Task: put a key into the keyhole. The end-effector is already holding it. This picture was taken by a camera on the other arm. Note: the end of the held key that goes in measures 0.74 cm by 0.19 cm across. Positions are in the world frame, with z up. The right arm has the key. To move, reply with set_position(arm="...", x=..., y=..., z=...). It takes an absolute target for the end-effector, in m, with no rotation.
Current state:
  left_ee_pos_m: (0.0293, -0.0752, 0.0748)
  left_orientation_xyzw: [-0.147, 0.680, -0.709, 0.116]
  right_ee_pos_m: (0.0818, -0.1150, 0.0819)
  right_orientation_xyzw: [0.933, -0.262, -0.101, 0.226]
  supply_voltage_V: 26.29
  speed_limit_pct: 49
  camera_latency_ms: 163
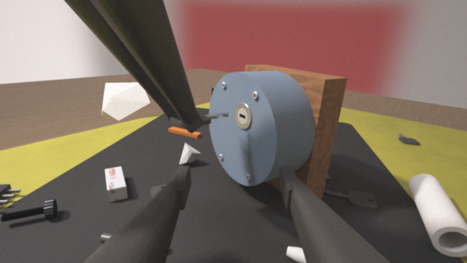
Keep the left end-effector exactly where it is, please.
set_position(arm="left", x=0.0293, y=-0.0752, z=0.0748)
